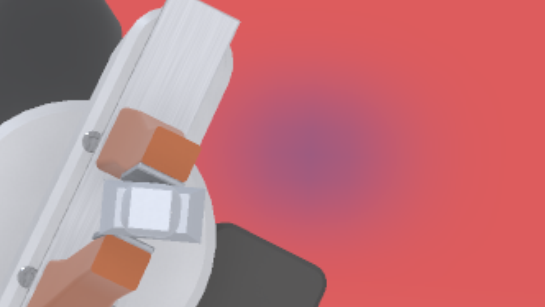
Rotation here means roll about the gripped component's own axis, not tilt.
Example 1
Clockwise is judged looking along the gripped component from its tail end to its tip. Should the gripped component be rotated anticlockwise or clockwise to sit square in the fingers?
anticlockwise

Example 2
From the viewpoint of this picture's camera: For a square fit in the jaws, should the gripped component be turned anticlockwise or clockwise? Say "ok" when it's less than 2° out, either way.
clockwise

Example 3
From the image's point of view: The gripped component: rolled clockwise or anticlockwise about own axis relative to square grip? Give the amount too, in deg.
anticlockwise, 20°

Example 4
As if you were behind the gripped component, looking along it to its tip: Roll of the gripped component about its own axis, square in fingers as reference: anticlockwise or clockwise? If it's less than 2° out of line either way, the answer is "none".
clockwise

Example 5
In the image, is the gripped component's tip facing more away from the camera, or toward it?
toward
